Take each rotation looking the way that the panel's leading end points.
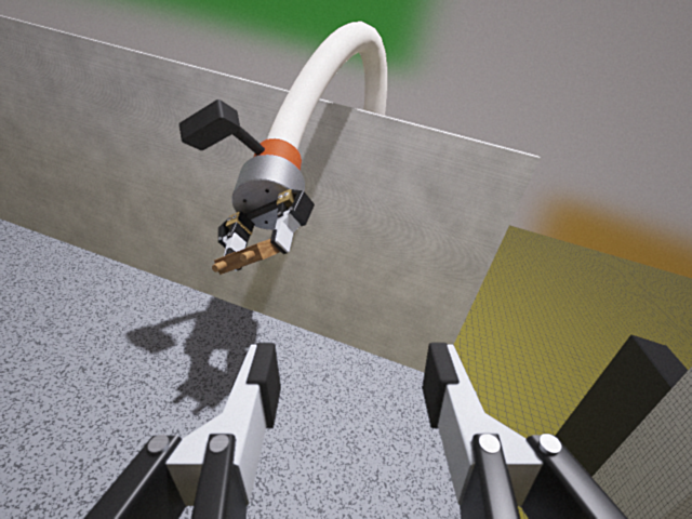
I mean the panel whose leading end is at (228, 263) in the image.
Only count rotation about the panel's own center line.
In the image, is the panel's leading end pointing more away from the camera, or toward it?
toward
